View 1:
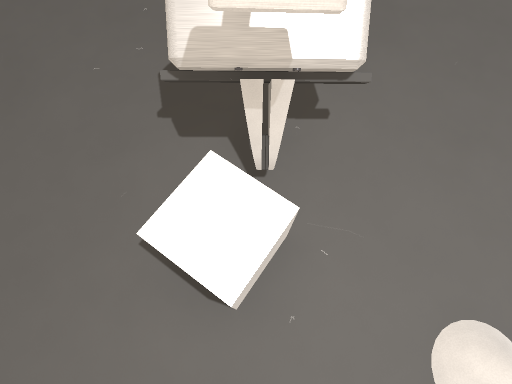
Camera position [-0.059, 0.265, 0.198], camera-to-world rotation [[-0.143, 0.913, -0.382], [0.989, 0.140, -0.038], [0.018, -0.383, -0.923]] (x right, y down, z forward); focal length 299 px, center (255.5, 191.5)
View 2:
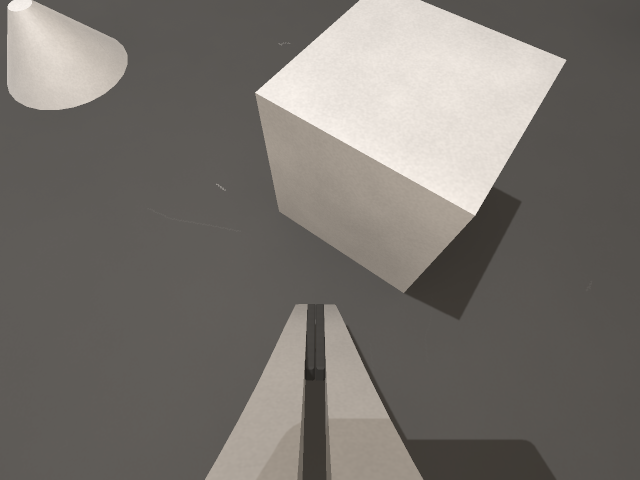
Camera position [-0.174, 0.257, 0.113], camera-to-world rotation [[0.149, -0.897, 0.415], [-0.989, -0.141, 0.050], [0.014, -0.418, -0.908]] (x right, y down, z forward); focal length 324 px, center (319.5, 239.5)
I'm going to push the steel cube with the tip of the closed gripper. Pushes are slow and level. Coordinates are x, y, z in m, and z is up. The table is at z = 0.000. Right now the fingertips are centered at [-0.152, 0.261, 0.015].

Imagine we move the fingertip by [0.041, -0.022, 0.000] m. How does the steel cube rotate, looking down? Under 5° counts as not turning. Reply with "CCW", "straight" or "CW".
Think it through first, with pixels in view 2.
The push goes from [315, 309] to [396, 203].
In view 2, it goes mostly up.
The center of mass is at [392, 151]. Projected to the push's height, it's at [384, 175].
The push's line passes right of the center of mass.
Pushing up, right of the center of mass, turns it counterclockwise.
Answer: CCW

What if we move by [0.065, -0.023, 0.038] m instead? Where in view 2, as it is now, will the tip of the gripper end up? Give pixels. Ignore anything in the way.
[437, 57]

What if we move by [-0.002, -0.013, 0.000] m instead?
[359, 321]
